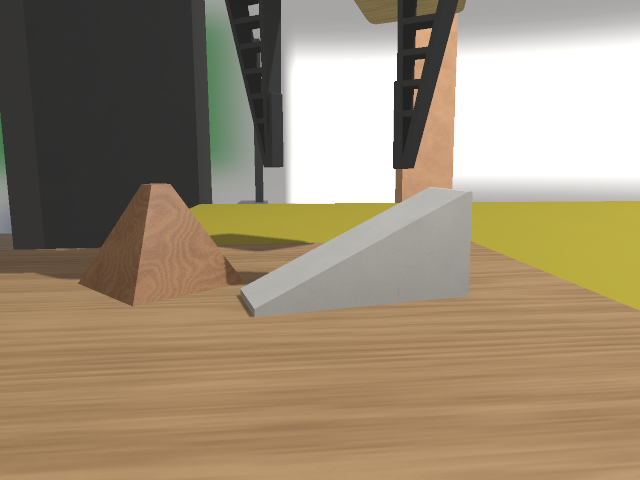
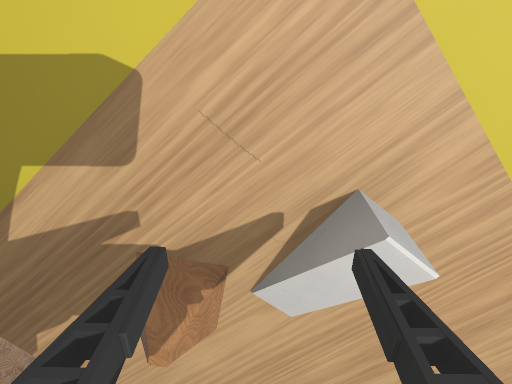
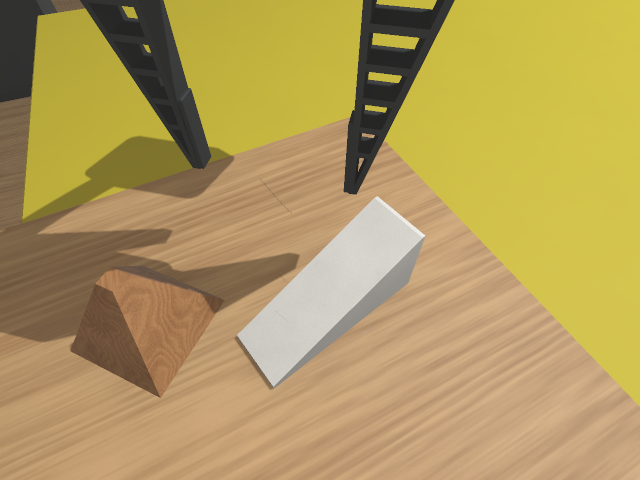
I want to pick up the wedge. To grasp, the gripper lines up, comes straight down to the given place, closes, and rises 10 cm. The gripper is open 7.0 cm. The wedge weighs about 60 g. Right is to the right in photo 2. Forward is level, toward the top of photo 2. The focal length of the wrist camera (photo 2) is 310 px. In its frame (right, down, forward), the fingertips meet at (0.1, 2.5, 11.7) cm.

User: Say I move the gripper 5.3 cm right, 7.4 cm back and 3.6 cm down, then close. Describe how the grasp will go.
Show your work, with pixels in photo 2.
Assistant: Open fingertips: (289, 321) and (409, 323)
Their height above the table: 1.6 cm
Way in: clear.
Between the pads: nothing. They close 0.4 cm short of it.
Answer: The fingers miss it, and close on air.

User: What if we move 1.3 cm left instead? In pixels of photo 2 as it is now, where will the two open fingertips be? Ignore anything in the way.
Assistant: (133, 256) and (317, 258)

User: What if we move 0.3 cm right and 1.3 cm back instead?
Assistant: (178, 282) and (355, 284)

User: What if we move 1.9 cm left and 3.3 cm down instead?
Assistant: (147, 212) and (294, 214)
